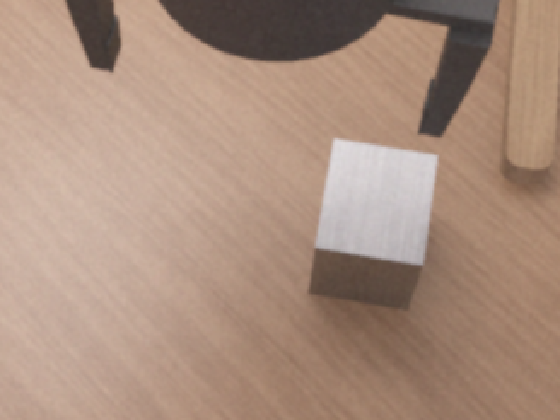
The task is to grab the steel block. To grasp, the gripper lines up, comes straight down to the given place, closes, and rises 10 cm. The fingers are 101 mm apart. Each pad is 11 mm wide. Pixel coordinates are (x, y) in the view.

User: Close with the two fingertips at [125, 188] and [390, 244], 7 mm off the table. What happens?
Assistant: A finger hits the steel block on the way in.
